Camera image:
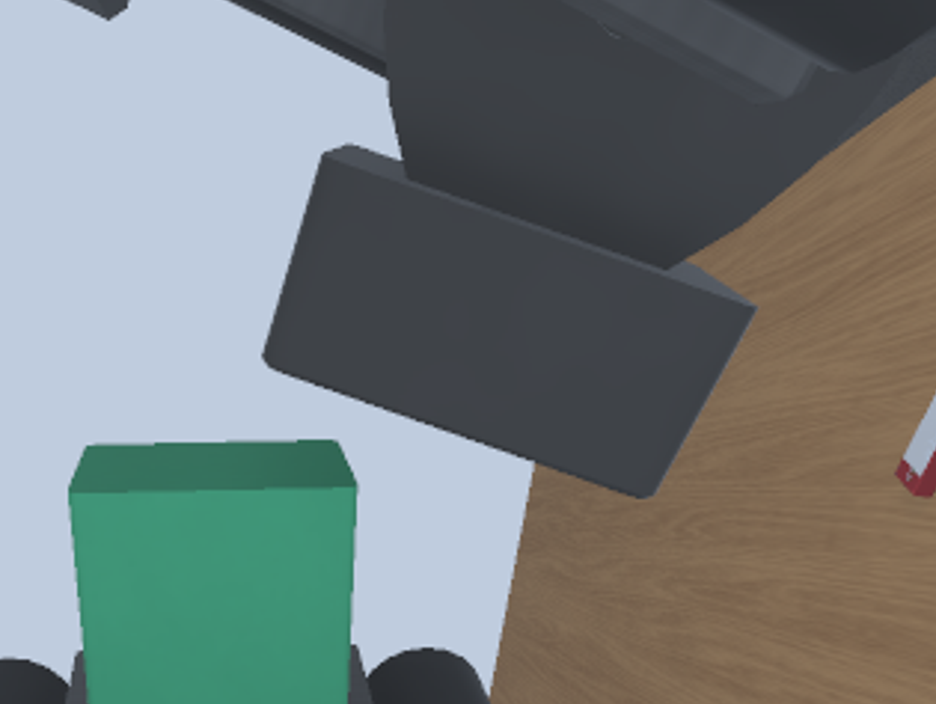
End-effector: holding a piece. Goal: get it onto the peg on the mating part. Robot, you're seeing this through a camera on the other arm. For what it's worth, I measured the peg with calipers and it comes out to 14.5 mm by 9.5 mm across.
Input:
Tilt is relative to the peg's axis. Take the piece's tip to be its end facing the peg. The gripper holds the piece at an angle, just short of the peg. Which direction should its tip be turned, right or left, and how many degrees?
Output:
Right, 17 degrees

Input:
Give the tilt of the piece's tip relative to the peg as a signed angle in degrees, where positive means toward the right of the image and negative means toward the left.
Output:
-17°

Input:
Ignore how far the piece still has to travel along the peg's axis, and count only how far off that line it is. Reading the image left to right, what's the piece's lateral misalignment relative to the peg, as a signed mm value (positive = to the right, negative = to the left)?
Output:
+13 mm

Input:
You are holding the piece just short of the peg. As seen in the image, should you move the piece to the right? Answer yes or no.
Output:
No

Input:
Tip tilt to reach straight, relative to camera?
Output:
4° toward the camera.

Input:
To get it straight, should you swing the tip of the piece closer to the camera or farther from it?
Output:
closer

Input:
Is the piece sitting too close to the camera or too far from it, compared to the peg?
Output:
Too far

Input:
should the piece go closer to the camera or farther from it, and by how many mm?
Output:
closer to the camera, 2 mm
